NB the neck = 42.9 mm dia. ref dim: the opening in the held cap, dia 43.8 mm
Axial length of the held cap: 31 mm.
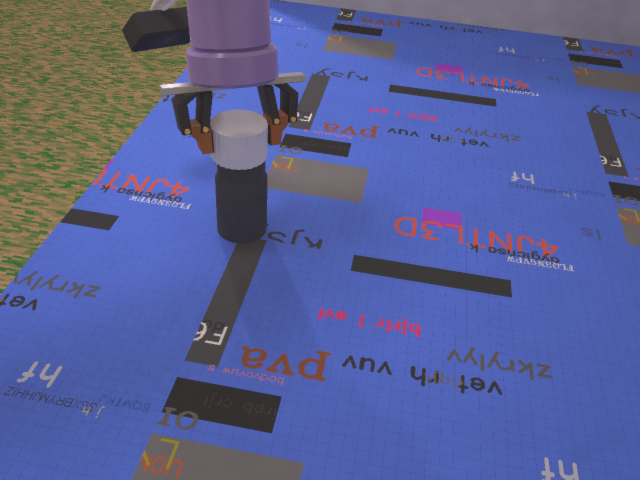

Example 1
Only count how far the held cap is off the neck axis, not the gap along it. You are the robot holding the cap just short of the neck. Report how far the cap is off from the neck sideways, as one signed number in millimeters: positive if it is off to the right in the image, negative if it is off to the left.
-2 mm
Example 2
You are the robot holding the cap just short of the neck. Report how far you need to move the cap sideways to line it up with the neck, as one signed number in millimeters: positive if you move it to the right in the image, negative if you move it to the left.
+2 mm
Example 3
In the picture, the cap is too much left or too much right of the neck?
Too much left
